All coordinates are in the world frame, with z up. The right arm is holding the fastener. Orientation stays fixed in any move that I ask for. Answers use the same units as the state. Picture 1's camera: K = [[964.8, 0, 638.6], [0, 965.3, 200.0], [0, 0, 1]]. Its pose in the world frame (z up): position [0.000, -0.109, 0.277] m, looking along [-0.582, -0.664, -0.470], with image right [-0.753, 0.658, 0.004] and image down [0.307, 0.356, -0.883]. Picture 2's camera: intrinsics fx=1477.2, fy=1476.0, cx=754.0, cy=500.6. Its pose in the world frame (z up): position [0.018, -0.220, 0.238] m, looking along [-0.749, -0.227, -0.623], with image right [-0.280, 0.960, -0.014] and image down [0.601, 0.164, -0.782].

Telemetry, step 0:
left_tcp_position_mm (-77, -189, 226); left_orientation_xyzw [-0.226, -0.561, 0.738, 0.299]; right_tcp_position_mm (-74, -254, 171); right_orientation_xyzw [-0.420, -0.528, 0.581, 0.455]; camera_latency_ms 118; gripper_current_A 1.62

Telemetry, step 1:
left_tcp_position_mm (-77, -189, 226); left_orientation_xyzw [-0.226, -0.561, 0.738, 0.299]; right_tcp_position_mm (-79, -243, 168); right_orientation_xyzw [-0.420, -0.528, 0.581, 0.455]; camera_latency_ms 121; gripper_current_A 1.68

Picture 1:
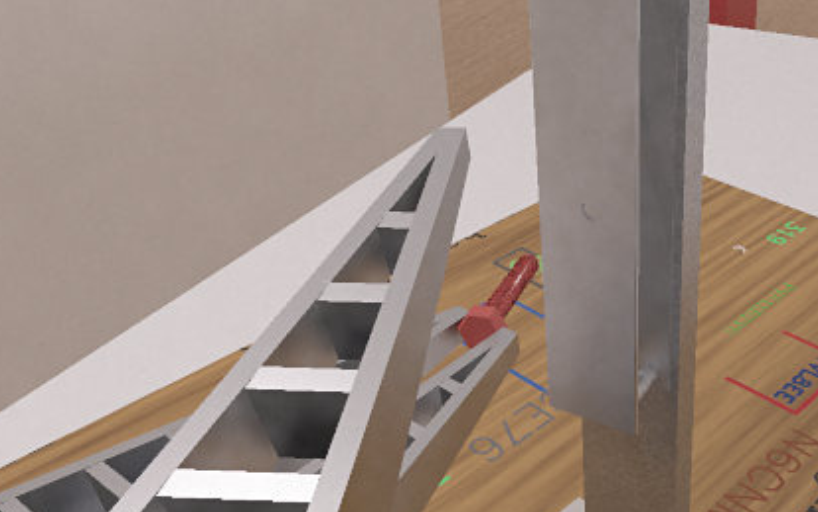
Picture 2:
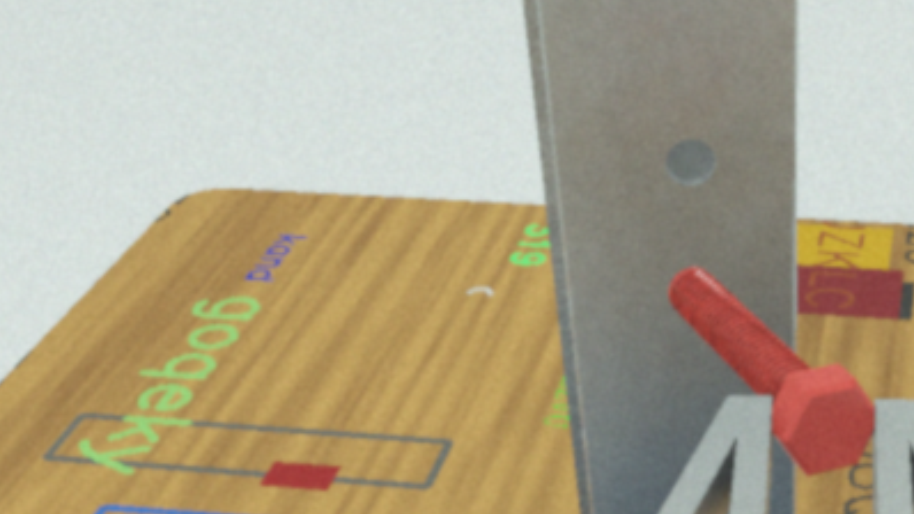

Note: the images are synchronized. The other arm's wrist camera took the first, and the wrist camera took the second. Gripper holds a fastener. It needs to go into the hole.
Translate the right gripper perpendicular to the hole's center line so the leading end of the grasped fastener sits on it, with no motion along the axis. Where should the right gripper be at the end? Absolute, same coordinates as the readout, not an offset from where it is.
(-80, -241, 169)
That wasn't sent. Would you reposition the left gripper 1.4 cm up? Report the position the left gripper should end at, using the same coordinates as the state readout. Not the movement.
(-77, -189, 240)
